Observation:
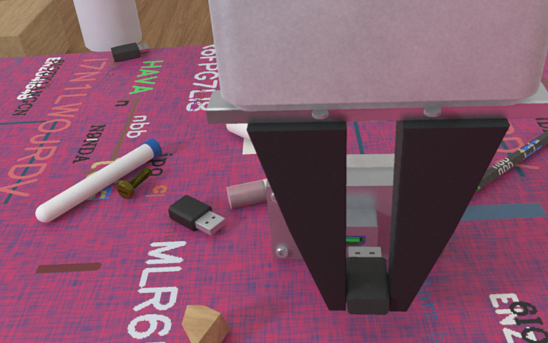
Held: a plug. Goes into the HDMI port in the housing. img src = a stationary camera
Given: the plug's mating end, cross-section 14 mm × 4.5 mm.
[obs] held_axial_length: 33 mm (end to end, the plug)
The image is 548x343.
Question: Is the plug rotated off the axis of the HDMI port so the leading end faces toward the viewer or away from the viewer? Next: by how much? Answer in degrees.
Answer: 0°

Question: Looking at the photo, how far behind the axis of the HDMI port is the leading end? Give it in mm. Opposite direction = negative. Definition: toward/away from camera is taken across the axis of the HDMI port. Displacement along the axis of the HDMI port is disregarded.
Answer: -7.7

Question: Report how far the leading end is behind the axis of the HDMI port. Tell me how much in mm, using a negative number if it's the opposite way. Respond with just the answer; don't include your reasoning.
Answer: -7.7

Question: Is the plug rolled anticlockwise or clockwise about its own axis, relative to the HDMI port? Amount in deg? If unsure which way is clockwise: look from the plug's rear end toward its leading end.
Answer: 0°
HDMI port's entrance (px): (347, 241)
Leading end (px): (364, 250)
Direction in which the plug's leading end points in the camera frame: [0.08, -0.58, 0.81]
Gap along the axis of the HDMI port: 14.6 mm
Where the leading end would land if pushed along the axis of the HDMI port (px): (362, 228)
